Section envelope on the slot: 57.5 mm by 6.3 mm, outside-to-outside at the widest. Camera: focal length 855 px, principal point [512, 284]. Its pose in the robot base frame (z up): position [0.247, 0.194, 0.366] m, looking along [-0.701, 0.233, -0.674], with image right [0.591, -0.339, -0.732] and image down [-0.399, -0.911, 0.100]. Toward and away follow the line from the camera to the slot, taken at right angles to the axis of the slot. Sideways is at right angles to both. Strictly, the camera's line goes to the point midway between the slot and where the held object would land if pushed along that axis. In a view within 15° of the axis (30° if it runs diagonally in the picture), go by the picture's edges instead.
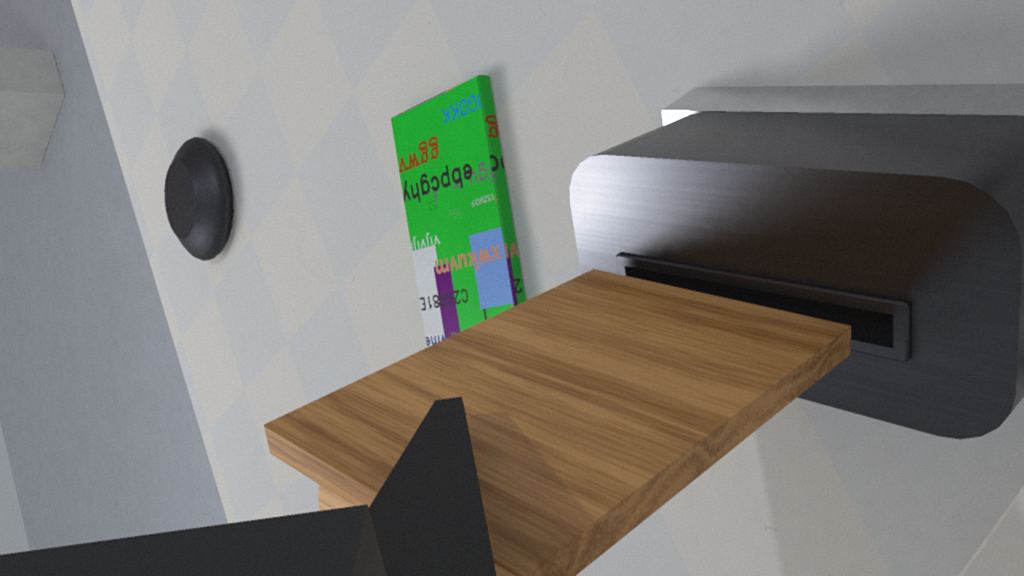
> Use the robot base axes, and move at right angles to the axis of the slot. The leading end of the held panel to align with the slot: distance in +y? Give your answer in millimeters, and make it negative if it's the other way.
-2.7
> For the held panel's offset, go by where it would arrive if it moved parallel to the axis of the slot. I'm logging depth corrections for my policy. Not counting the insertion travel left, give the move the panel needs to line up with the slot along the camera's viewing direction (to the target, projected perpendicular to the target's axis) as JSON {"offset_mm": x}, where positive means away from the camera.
{"offset_mm": -3.9}
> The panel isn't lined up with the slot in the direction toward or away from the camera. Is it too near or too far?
Too far
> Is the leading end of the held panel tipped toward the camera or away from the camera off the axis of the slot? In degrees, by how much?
Away, 3.2°
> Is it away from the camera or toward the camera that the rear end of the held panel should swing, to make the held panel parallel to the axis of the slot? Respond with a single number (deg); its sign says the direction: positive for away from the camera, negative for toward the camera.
3.2
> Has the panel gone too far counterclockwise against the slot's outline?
No
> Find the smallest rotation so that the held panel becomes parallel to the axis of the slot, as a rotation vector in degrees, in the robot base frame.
[2, -3, 0]
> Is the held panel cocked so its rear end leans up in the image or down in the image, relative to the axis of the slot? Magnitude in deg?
Up, 1.9°
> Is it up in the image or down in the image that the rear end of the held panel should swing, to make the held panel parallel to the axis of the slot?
Down
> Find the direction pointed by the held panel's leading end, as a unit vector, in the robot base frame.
[0.10, 0.20, -0.98]
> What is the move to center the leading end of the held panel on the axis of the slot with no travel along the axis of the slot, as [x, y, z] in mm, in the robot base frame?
[4.2, -2.7, 0.0]
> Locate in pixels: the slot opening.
[742, 302]
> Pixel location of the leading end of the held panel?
[707, 306]
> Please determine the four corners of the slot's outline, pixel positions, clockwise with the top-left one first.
[624, 265], [893, 314], [893, 348], [627, 292]
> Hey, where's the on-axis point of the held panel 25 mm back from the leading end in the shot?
[627, 354]
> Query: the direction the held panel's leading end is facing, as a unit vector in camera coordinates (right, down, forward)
[0.71, -0.32, 0.63]
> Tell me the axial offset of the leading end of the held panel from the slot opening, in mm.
4.3 mm
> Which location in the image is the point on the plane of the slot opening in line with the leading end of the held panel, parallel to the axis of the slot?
[720, 298]
